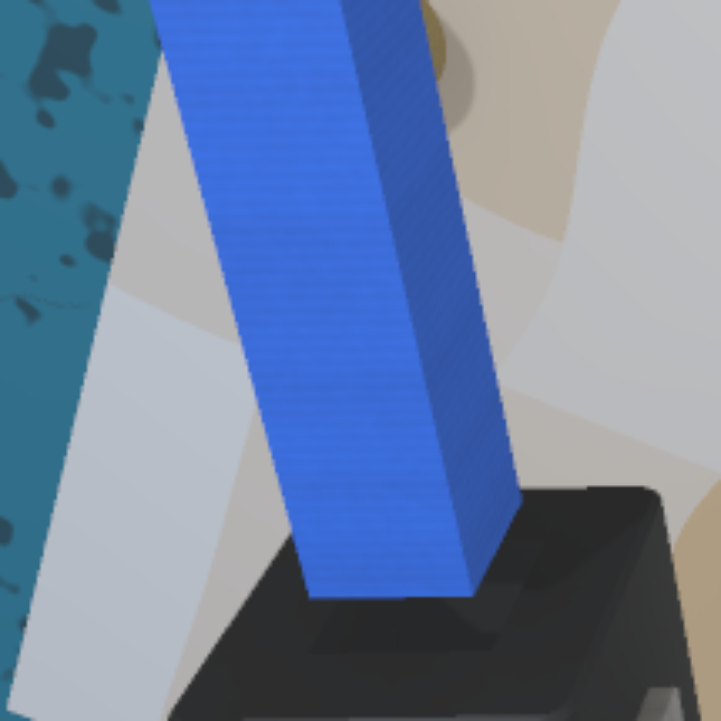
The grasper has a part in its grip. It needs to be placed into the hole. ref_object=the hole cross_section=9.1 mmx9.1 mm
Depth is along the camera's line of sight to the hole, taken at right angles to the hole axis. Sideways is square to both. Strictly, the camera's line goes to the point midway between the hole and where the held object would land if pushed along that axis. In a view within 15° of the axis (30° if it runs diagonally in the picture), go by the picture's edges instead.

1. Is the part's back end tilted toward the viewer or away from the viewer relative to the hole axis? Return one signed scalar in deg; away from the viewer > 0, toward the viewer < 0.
0

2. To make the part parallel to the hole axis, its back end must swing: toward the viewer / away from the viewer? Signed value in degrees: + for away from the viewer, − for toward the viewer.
0

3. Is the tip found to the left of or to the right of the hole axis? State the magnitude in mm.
0.0 mm

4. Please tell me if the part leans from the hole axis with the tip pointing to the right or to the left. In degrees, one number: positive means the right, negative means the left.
0

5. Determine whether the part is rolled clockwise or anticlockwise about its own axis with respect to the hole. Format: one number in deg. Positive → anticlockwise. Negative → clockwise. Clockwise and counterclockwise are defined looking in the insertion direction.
0

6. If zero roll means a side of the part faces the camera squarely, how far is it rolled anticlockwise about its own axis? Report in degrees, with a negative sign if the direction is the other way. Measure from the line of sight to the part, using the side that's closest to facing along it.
-26

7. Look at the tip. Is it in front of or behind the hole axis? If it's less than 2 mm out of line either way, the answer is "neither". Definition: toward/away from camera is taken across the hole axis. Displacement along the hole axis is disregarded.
neither
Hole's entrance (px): (430,594)
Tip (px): (420,551)
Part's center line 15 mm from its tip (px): (359,292)
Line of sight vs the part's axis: 57°
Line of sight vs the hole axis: 56°
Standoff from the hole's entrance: 2.6 mm
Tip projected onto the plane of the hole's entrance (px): (430,593)
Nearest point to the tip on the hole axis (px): (420,552)
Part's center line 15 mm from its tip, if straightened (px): (356,292)
